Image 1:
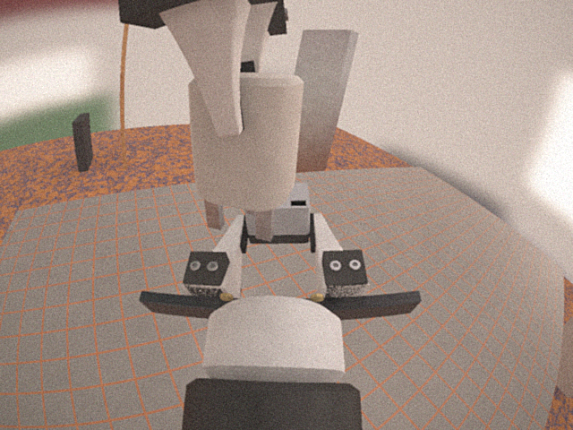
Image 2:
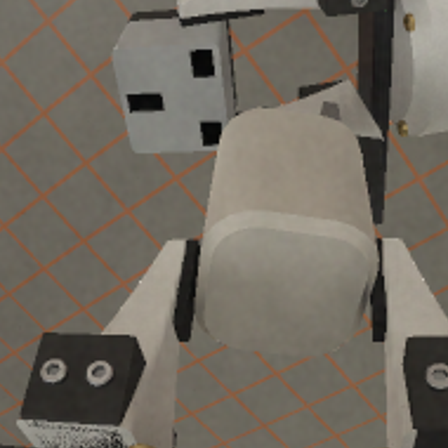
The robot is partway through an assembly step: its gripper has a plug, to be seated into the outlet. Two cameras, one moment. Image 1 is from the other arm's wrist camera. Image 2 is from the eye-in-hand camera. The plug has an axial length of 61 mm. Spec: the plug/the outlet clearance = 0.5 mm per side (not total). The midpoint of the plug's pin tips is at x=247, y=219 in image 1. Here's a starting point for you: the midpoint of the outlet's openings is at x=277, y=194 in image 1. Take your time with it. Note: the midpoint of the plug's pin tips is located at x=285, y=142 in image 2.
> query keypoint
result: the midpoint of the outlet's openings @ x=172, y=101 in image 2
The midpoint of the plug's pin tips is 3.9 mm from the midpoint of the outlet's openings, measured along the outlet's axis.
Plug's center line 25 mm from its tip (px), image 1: x=246, y=167
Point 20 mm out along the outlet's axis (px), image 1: x=275, y=160
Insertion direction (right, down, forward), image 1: [0.03, 0.85, 0.53]
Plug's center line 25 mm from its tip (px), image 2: x=284, y=194
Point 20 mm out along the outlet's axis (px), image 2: x=159, y=144
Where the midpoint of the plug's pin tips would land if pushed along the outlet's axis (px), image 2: x=285, y=134
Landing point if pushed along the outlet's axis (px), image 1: x=248, y=226
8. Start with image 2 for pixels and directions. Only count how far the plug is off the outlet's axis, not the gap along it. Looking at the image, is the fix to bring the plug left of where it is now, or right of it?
The fix is to bring it left.
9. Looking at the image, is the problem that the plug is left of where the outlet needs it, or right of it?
It's right of it.
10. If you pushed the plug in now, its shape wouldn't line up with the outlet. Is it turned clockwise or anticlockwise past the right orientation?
It's turned clockwise past it.
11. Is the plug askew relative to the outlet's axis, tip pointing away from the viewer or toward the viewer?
Away
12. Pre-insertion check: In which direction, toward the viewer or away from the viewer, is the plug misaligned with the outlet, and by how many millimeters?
Away from the viewer, 4.4 mm
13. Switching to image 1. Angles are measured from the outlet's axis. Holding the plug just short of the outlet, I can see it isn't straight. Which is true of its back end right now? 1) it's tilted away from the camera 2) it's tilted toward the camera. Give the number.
2
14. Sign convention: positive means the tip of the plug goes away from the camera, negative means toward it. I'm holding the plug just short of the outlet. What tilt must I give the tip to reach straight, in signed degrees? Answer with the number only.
-2
